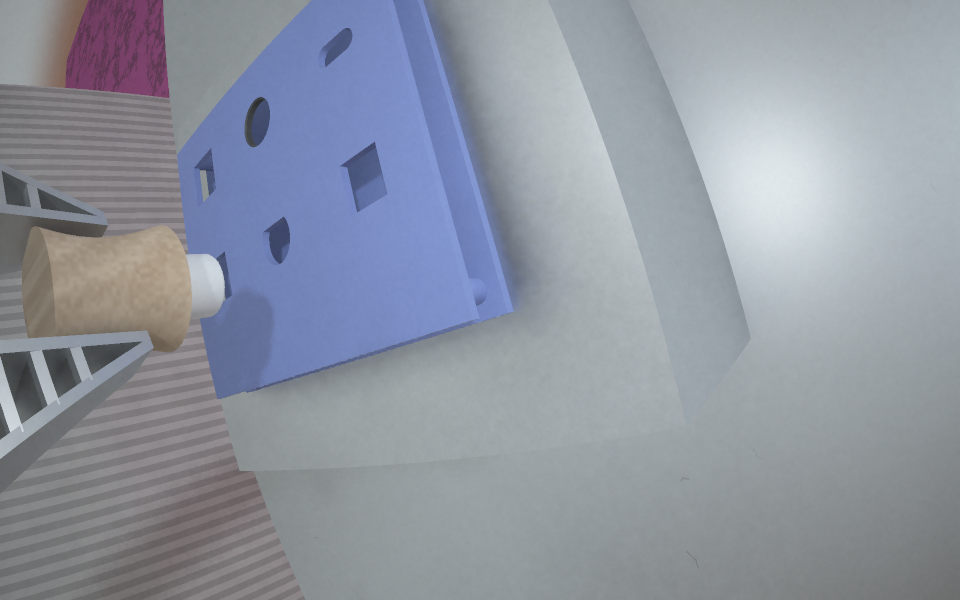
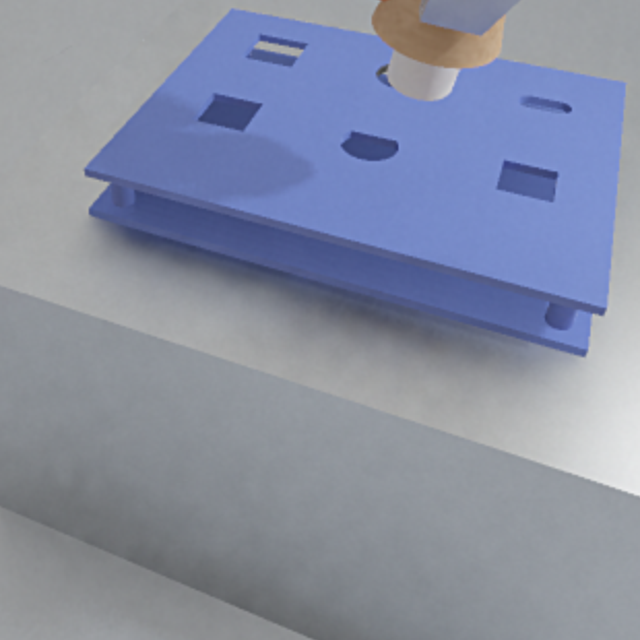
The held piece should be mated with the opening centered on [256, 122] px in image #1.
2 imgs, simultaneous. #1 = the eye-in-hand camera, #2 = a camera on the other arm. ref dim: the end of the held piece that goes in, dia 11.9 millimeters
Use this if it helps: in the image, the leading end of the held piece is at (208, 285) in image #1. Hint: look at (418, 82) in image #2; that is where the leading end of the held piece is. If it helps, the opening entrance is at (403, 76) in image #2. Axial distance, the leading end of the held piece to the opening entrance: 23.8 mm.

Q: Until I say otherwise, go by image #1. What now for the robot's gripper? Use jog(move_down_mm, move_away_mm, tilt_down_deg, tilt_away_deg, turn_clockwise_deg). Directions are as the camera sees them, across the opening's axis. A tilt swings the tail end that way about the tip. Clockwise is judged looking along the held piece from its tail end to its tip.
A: jog(-35.4, 27.3, 1, 8, 0)
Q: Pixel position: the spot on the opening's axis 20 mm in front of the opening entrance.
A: (184, 113)
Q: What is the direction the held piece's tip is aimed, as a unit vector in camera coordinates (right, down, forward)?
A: [0.47, -0.08, 0.88]
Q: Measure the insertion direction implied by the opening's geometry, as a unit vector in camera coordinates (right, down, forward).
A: [0.58, -0.09, 0.81]
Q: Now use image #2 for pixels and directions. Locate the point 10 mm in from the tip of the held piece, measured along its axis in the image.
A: (435, 33)
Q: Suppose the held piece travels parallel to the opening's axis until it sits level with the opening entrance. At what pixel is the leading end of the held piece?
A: (398, 187)
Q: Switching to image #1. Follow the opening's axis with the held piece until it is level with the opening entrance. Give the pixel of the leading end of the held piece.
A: (307, 277)
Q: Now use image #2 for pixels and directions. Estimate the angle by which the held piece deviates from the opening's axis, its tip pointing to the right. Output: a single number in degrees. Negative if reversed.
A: -7
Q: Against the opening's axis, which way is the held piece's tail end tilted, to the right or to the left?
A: right
